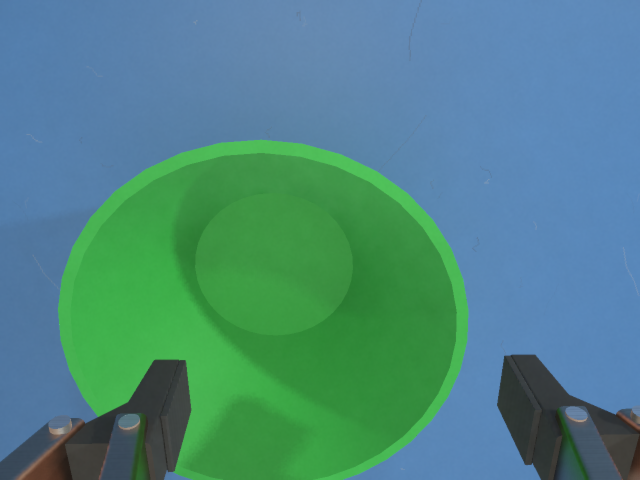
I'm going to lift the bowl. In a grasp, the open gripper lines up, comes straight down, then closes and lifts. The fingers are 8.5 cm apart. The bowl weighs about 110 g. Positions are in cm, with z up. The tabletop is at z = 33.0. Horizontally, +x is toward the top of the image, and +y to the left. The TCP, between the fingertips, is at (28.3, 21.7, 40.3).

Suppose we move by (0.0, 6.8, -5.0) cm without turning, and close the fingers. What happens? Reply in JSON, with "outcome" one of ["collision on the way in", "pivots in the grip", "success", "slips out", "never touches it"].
{"outcome": "pivots in the grip"}

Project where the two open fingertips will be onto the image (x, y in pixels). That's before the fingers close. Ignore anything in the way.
(19, 298) and (262, 295)

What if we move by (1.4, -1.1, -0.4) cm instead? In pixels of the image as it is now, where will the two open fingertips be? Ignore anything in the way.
(226, 333) and (540, 329)

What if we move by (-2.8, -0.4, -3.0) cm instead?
(225, 398) and (475, 394)

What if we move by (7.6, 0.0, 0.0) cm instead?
(157, 98) and (542, 96)
